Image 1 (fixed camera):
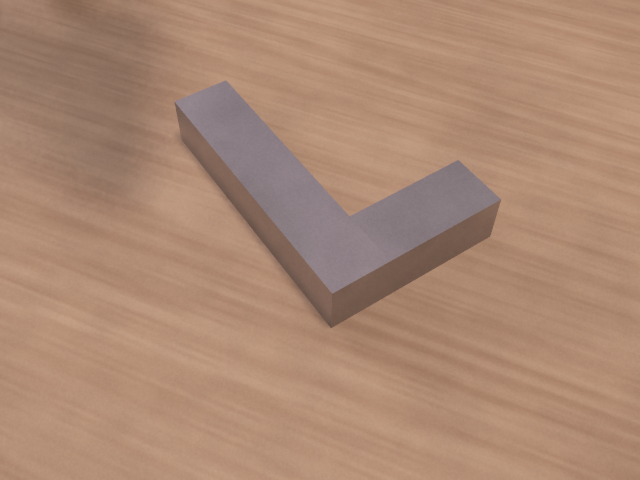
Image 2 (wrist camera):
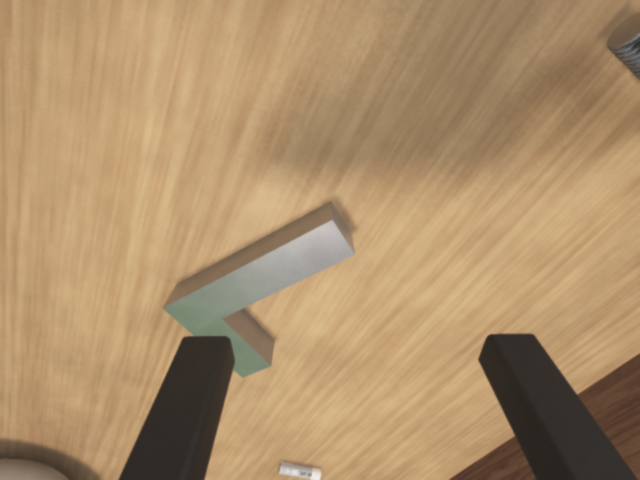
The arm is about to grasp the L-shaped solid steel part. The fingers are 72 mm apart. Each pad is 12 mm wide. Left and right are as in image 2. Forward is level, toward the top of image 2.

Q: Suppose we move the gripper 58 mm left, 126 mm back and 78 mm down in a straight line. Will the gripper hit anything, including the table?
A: No
